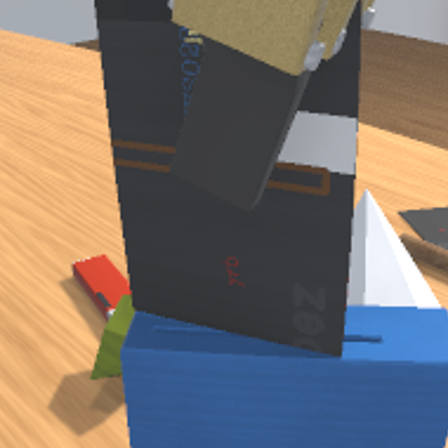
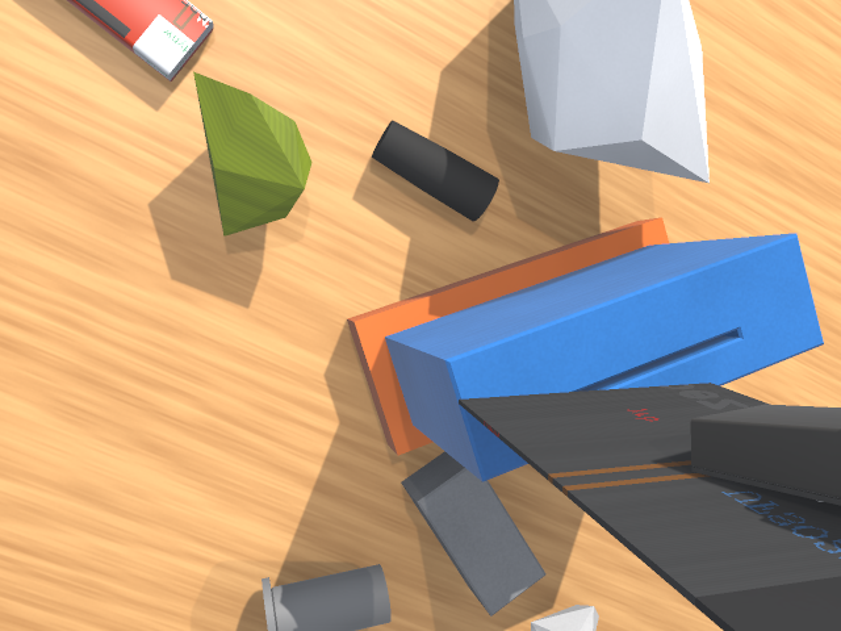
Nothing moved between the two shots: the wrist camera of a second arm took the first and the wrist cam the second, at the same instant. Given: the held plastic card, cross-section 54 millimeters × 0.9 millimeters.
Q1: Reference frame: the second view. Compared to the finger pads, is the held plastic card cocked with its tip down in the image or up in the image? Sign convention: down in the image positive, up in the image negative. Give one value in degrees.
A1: -6
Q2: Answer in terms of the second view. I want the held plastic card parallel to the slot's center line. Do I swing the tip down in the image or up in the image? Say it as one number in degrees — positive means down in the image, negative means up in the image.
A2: 5
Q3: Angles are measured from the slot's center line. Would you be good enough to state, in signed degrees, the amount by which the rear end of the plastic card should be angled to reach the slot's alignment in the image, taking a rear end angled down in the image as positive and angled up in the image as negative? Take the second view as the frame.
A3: -5°
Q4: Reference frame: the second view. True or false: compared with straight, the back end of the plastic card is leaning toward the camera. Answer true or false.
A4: false
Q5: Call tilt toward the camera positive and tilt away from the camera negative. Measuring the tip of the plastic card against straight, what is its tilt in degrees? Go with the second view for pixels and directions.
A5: +2°
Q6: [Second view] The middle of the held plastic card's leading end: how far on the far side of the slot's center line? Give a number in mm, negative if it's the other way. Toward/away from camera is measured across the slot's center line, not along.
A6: -6.8
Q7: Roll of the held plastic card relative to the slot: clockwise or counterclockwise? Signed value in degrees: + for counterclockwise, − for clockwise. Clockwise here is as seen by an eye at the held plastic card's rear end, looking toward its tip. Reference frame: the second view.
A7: -16
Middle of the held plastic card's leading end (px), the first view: (232,332)
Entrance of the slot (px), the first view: (266,335)
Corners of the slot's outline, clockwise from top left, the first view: (157,327), (377,337), (378,341), (156,331)
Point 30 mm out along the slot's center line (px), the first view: (270,222)
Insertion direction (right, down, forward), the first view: [0.03, 0.89, 0.45]
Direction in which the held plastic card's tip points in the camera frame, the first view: [0.06, 0.85, 0.52]
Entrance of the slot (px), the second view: (625,378)
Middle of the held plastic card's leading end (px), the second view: (589,392)
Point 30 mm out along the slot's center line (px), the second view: (720,402)
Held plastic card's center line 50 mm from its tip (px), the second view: (764,482)
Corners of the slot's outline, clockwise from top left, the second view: (503,420), (736,330), (738,338), (505,429)
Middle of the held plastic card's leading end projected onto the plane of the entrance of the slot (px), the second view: (589,392)
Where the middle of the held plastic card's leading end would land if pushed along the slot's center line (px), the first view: (232,333)
